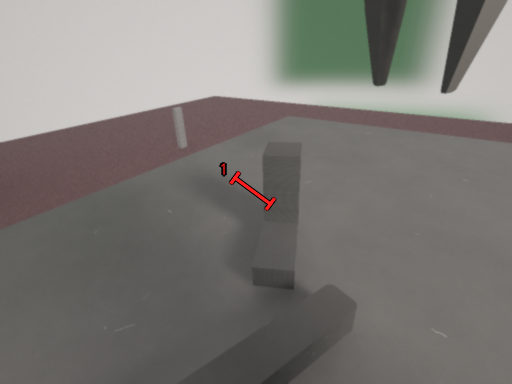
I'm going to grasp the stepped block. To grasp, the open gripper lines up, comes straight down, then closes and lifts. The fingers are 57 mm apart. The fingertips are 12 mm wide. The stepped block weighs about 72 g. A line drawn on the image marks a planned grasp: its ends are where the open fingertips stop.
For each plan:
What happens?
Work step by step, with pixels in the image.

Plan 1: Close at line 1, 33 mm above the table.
Open fingertips: (235, 177) and (270, 203)
Way in: a finger hits the stepped block at (276, 156).
Answer: A finger hits the stepped block on the way in.
